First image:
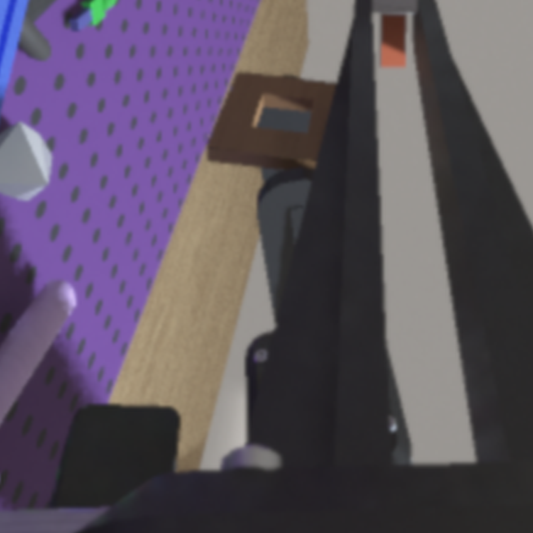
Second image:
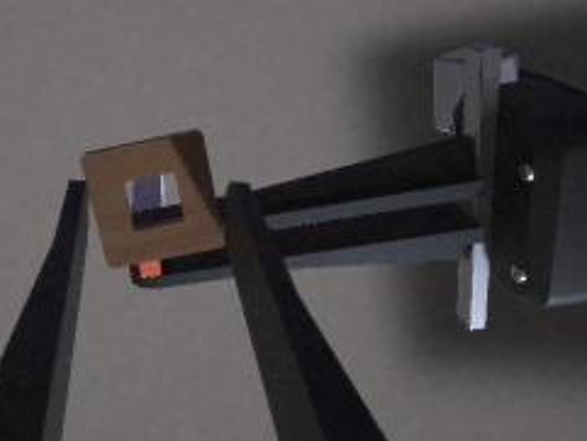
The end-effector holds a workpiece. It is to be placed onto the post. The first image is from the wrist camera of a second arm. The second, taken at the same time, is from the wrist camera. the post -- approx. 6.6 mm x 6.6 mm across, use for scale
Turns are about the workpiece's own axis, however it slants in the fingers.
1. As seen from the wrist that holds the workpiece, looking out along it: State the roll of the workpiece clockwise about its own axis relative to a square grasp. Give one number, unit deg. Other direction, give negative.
-14
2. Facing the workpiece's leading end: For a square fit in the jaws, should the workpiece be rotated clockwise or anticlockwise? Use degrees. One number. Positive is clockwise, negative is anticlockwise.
-14
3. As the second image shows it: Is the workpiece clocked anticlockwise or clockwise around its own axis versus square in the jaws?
anticlockwise
